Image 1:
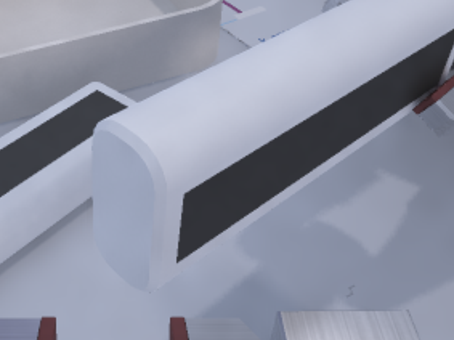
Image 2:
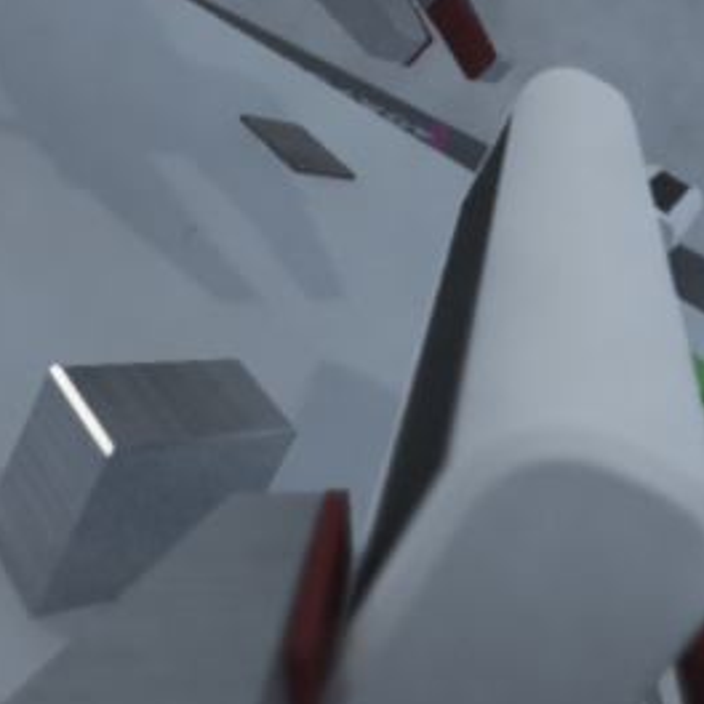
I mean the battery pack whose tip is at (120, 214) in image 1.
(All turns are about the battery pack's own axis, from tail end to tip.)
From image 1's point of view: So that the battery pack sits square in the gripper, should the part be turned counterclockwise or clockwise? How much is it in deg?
Clockwise, 27.9 deg
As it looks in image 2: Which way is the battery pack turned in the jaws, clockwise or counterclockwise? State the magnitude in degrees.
Clockwise, 27.9 deg
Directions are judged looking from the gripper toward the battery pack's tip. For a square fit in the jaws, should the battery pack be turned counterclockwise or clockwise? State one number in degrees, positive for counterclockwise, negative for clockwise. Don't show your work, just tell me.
27.9
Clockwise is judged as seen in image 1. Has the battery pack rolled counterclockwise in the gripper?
Yes
